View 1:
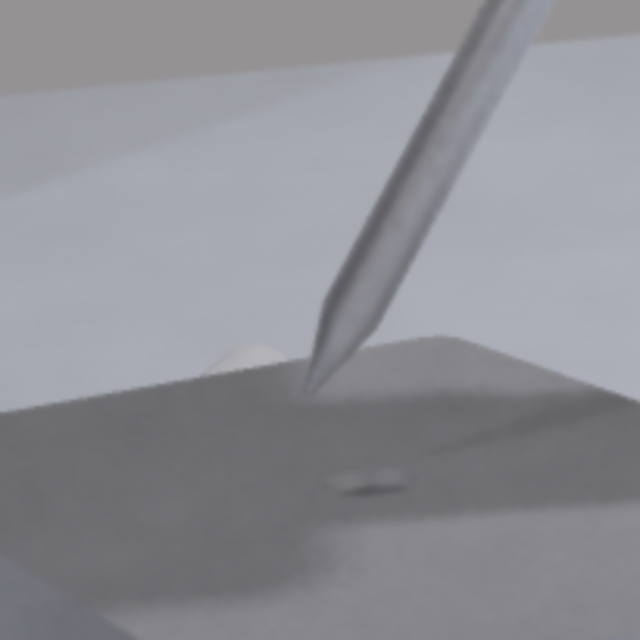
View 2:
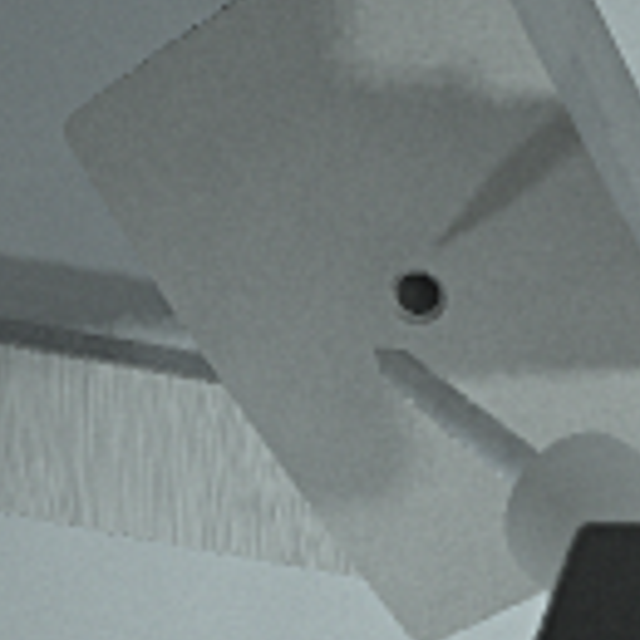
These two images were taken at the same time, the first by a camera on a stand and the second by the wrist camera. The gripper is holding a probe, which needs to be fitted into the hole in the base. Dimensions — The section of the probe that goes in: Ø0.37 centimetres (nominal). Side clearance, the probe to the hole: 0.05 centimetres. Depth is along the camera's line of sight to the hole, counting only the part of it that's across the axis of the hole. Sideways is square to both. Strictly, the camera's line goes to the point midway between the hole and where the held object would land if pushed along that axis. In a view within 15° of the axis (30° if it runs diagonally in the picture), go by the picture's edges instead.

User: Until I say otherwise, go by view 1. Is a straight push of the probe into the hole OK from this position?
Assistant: No. Tilt the probe's tail end 33° to the left, pivoting on its tip. Move the probe 3.6 mm to the right and 2.7 mm further from the camera. Then guide it straight in.

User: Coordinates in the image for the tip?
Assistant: (307, 394)

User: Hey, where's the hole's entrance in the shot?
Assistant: (373, 482)

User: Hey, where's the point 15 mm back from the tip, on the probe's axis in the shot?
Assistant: (422, 180)

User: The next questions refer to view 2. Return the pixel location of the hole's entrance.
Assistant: (417, 296)

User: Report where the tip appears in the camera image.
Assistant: (376, 350)

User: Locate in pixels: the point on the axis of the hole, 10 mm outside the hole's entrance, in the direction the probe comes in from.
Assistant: (401, 336)

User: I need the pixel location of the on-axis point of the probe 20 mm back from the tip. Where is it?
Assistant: (457, 415)

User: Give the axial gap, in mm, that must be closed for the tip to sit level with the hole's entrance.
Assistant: 6.6 mm

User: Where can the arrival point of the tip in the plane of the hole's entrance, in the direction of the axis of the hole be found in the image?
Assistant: (387, 323)

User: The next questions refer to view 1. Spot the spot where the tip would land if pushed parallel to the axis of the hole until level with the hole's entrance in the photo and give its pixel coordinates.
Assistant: (316, 498)
